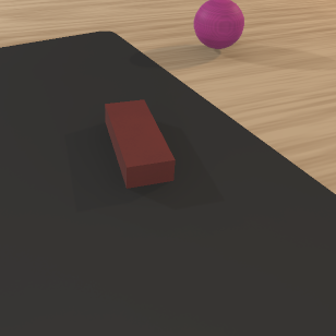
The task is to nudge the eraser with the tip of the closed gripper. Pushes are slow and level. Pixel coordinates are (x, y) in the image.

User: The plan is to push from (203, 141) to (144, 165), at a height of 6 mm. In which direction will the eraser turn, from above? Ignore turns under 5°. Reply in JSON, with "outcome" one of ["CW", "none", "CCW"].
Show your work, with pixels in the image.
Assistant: In the image, it goes mostly left.
The center of mass is at (136, 139).
The push's line passes below the center of mass.
Pushing left, below the center of mass, turns it clockwise.
Answer: {"outcome": "CW"}
